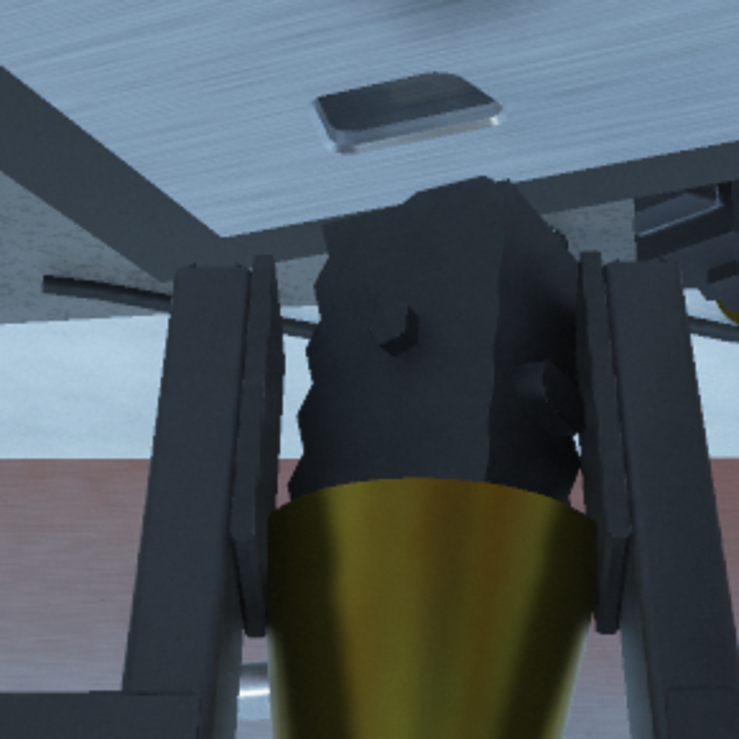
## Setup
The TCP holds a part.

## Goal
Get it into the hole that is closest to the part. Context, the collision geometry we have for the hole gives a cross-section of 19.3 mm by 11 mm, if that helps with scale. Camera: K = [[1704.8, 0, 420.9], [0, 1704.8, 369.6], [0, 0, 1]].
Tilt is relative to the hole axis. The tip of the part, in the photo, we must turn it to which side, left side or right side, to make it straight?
left
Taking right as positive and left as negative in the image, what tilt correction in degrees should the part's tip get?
-4°
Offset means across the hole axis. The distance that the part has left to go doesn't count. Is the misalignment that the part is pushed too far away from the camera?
No
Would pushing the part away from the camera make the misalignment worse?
No
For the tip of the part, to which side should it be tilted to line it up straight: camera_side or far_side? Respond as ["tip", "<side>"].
["tip", "camera_side"]
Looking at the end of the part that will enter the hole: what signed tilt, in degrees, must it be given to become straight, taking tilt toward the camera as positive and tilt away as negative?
7°
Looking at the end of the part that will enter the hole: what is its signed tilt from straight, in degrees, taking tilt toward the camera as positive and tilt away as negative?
-7°
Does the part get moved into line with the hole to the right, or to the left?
left
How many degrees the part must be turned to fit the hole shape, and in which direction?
5° clockwise
